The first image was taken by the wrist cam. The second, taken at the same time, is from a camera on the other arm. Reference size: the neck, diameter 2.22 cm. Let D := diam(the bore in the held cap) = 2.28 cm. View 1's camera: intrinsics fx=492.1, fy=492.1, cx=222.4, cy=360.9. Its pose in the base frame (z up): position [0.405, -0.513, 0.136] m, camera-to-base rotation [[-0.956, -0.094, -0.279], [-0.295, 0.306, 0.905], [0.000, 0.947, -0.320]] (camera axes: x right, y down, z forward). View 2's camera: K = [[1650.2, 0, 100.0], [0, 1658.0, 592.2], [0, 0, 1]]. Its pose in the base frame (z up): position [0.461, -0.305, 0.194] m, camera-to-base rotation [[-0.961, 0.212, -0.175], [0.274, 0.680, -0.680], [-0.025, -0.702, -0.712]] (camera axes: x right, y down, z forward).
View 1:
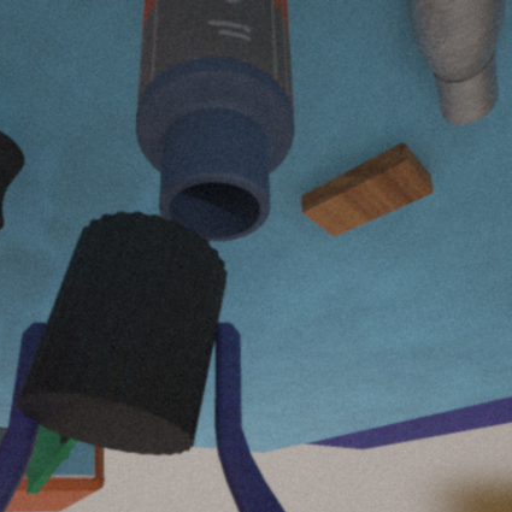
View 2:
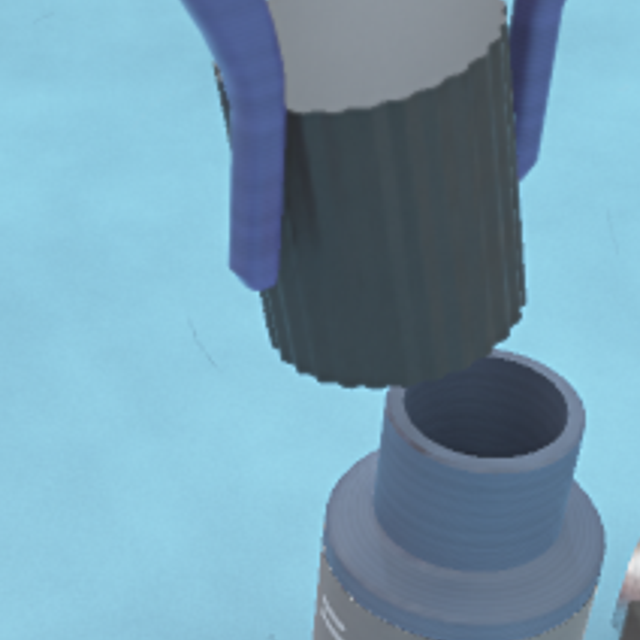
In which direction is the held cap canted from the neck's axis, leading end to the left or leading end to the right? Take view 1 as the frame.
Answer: Right
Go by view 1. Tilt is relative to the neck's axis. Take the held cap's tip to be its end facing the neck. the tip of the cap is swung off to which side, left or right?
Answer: right
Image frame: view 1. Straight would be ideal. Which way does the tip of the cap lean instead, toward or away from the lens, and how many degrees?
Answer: Away from the lens, 6°
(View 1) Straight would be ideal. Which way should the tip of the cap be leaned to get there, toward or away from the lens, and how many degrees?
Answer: Toward the lens, 6°
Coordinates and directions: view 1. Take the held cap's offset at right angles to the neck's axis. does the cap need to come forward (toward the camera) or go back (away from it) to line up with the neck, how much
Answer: back, 4.1 mm
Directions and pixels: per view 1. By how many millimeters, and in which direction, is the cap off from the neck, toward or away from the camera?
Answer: 4.1 mm toward the camera
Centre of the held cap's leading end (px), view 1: [153, 265]
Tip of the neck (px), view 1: [214, 212]
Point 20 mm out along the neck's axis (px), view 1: [214, 303]
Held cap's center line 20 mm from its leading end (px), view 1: [125, 364]
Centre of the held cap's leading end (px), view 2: [394, 307]
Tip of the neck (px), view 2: [485, 405]
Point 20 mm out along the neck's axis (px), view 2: [512, 252]
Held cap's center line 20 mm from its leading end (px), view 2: [371, 138]
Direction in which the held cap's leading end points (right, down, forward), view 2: [0.23, 0.69, 0.68]
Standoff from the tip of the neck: 14.7 mm
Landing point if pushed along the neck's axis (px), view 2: [380, 417]
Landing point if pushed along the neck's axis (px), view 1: [156, 196]
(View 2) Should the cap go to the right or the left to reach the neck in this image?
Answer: The right
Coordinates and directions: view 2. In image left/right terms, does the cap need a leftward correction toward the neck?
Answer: No
